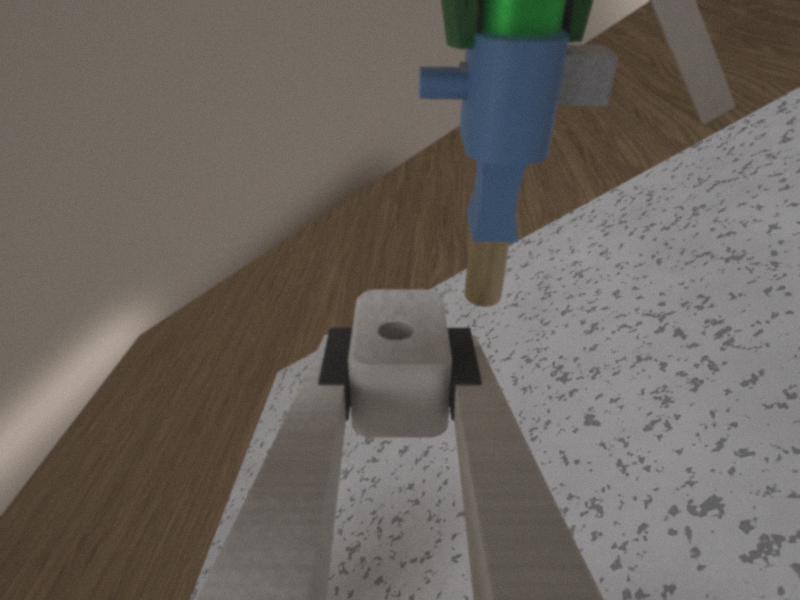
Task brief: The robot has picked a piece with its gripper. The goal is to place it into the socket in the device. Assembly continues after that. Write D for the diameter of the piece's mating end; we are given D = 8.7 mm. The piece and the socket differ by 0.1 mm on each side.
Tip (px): (482, 296)
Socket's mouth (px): (395, 329)
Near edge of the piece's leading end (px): (483, 306)
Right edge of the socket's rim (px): (413, 330)
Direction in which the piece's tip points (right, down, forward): [-0.01, 0.81, 0.59]
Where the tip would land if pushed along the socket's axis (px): (479, 333)
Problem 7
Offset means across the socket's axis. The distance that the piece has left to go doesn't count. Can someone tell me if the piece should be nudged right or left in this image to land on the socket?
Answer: It should be nudged left.
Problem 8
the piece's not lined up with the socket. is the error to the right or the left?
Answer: to the right
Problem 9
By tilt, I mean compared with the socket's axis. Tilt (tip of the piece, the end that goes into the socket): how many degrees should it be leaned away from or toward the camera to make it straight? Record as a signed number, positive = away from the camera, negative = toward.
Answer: -8°
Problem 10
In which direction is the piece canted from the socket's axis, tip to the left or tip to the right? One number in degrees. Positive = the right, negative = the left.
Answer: -1
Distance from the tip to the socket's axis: 20.6 mm
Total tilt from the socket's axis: 8°
